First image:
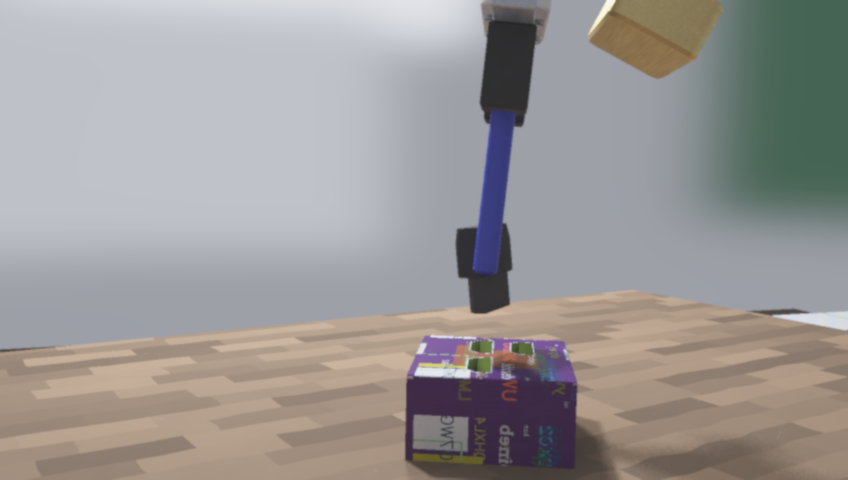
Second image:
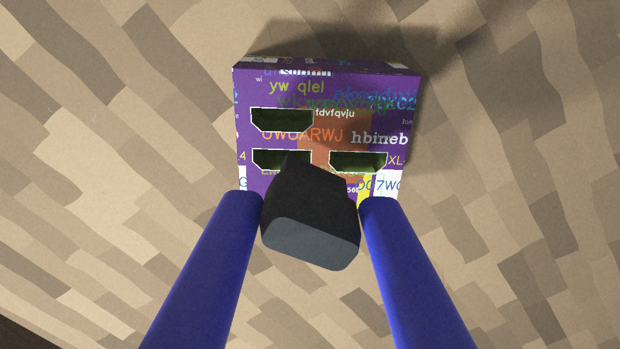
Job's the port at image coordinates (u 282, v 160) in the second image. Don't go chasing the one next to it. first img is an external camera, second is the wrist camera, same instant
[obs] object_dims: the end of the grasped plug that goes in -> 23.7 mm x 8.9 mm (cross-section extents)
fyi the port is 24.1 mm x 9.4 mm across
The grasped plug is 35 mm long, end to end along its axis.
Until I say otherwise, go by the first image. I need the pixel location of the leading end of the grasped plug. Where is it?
[488, 309]
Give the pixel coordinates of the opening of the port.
[481, 346]
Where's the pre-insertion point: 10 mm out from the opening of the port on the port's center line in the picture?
[482, 323]
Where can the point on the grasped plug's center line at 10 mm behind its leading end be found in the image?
[487, 285]
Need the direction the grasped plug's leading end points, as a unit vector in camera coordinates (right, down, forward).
[0.08, 1.00, 0.04]
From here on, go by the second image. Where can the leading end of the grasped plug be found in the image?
[311, 175]
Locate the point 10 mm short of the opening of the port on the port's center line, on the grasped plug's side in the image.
[280, 170]
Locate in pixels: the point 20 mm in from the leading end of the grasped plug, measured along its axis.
[311, 210]
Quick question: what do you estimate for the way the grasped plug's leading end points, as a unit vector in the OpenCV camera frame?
[0.01, -0.56, 0.83]
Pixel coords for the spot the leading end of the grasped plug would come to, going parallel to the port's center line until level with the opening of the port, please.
[309, 154]
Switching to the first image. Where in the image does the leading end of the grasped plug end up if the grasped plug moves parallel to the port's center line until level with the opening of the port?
[487, 353]
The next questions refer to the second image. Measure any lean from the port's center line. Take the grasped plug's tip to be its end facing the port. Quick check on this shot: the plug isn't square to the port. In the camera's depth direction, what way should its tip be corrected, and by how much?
Away from the camera, 6.3°
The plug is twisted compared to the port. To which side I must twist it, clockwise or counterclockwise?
Counterclockwise
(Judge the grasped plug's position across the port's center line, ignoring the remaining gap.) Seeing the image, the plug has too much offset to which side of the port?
The right
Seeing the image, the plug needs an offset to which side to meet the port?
The left
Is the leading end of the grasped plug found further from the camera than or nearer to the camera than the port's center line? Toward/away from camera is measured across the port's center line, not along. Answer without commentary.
Nearer
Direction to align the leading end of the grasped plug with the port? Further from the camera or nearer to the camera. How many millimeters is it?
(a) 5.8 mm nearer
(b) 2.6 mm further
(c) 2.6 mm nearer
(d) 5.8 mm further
b
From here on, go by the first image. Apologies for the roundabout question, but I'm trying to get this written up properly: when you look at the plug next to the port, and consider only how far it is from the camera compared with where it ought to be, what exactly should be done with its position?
Move it farther from the camera
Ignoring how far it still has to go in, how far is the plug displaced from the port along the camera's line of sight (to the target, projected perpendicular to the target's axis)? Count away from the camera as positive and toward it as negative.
-11.6 mm
